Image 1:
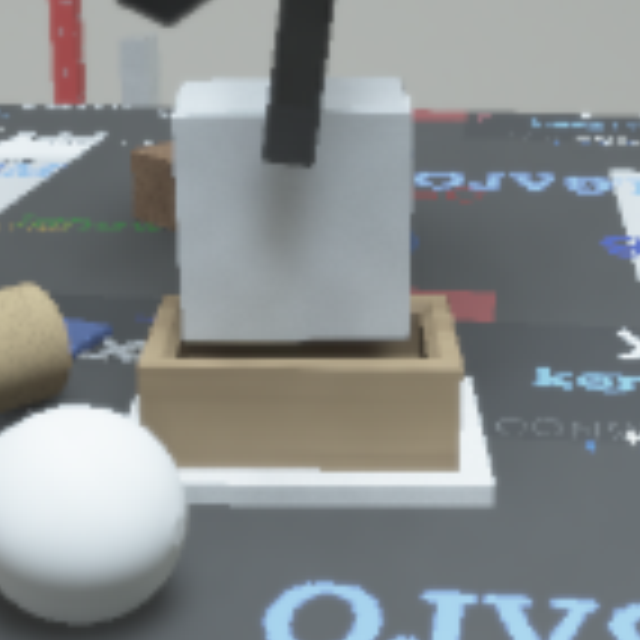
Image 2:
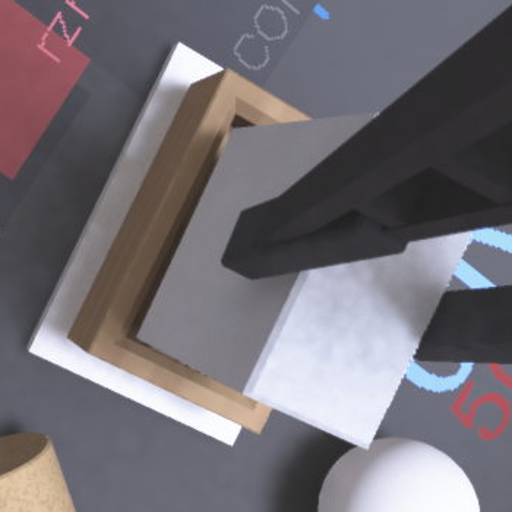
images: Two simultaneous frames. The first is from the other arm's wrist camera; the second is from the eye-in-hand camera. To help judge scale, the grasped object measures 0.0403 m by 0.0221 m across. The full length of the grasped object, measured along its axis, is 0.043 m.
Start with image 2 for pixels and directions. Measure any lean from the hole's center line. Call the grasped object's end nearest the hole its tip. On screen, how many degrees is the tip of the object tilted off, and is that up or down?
1.6°, up
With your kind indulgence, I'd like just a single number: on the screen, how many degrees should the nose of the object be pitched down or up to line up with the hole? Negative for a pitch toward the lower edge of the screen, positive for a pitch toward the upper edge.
-1.6°
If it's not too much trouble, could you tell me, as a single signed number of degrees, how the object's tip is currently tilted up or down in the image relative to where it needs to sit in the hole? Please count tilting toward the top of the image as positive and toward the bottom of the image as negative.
+1.6°
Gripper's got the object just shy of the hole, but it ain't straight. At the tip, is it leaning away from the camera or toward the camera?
Toward
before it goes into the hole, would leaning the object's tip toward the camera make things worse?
yes
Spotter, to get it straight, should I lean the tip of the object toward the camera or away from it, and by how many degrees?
Away from the camera, 4.4°
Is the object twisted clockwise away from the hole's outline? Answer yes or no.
No
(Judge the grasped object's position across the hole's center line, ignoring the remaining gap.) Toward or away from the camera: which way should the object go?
Away from the camera
